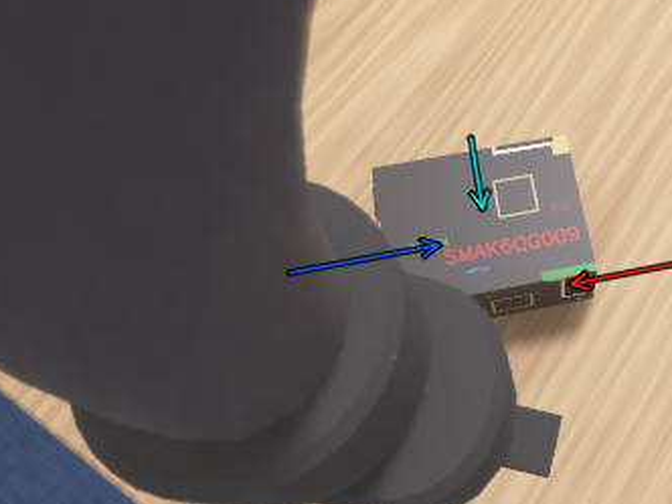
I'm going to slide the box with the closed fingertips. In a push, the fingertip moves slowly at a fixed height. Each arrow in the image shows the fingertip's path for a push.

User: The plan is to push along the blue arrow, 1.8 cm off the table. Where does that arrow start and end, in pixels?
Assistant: From (289, 272) to (438, 245)

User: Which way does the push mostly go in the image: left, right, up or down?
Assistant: right

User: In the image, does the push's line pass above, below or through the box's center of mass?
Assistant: Through it

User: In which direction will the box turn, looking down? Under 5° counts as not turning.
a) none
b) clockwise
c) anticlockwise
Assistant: a
